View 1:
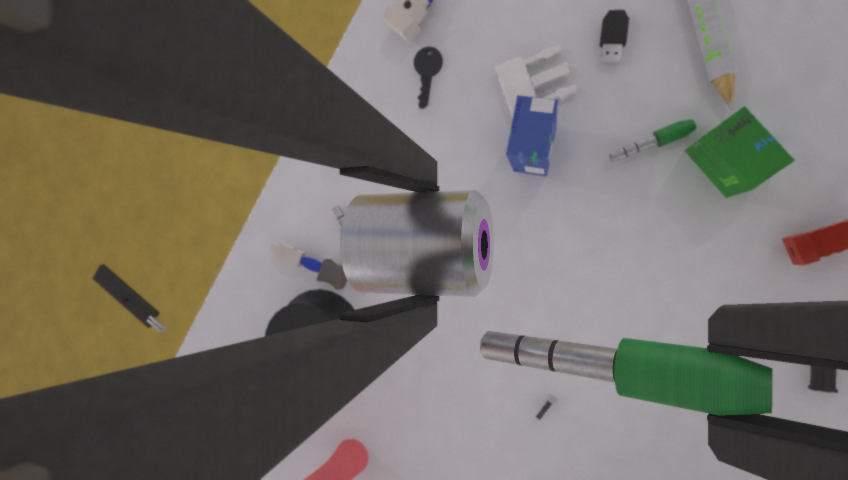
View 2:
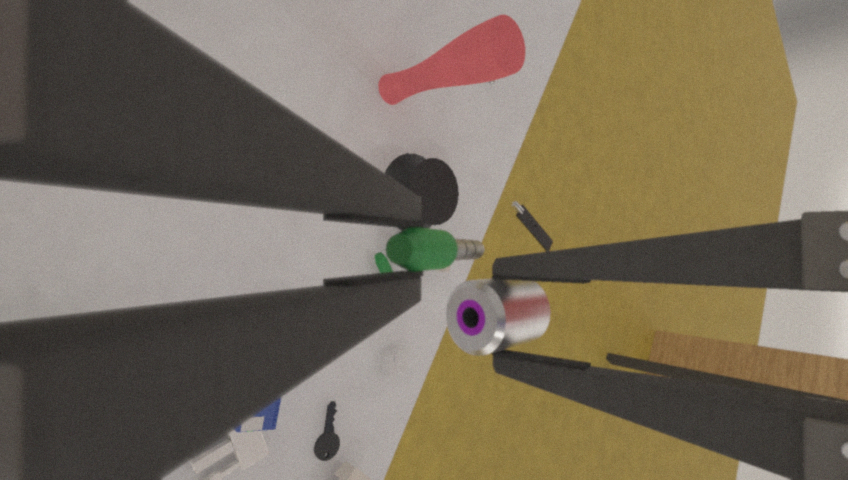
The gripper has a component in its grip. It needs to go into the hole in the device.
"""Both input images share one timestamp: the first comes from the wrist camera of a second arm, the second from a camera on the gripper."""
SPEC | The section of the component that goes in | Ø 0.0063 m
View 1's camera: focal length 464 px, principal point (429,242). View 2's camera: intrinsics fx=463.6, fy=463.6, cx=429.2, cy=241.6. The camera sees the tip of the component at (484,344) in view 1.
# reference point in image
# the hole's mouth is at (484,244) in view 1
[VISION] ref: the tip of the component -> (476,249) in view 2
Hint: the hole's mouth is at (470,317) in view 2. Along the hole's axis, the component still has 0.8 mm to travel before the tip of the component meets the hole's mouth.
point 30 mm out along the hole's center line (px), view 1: (622,245)
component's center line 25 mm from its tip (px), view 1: (595,362)
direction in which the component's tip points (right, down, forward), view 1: [-0.79, 0.00, 0.61]
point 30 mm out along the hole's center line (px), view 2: (406,329)
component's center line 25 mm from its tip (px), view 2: (446,249)
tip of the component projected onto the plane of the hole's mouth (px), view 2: (477,249)
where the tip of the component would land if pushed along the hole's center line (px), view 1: (481,344)
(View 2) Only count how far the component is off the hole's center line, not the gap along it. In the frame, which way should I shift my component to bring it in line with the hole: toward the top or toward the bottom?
bottom
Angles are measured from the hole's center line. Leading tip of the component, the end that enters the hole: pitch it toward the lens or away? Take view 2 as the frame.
Toward the lens
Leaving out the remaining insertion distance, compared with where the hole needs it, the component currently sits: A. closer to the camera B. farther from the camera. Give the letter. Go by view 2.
A
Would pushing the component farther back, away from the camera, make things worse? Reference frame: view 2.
No
